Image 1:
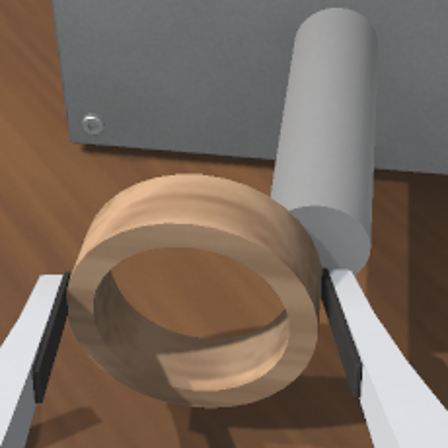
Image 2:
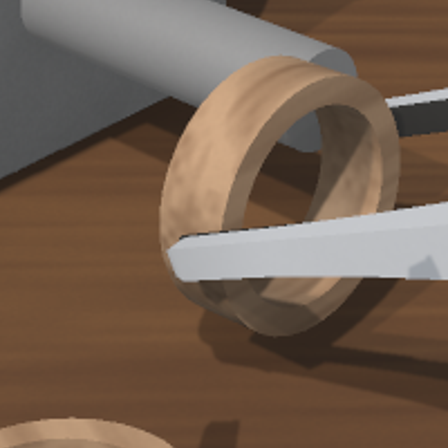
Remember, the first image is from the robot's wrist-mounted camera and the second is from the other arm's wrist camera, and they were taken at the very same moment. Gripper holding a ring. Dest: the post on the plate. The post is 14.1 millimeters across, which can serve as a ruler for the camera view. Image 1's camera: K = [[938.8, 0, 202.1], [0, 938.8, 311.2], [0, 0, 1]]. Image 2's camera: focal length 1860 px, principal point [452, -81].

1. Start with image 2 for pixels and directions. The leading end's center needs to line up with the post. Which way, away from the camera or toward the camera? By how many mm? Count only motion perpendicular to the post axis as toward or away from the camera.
9.2 mm away
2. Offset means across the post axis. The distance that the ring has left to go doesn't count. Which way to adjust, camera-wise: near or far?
Far.
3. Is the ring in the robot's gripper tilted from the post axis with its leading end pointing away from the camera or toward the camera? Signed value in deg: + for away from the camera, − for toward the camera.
1
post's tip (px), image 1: [316, 247]
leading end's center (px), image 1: [201, 272]
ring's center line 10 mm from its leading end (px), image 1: [190, 323]
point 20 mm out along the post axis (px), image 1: [305, 361]
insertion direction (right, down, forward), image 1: [0.15, -0.71, 0.68]
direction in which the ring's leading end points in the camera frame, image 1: [0.15, -0.68, 0.71]
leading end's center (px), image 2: [253, 182]
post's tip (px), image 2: [321, 100]
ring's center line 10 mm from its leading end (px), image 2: [314, 205]
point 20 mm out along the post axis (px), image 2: [443, 149]
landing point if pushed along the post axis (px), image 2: [242, 177]
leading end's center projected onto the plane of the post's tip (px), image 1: [204, 262]
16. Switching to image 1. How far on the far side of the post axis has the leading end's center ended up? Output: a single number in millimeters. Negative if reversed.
5.8
